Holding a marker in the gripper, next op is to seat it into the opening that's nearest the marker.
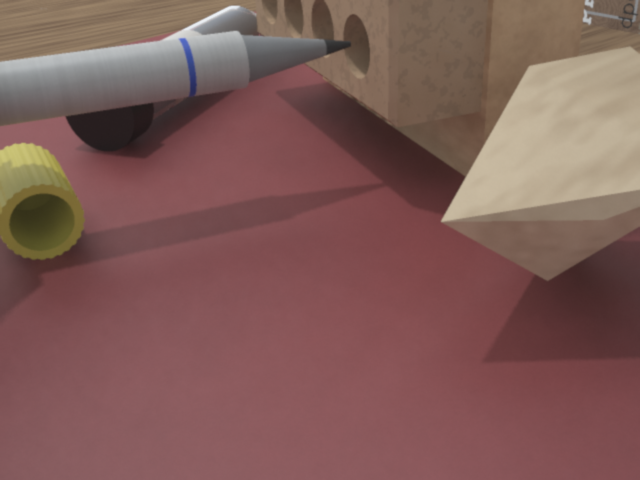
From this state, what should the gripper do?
Move the marker 1 mm toward the bottom of the picture. Then push it straight in.
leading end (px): (349, 43)
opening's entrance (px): (356, 46)
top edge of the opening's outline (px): (352, 14)
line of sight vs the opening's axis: 66°
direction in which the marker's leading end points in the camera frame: [0.92, -0.21, 0.32]
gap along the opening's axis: 1 mm
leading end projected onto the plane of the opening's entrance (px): (354, 43)
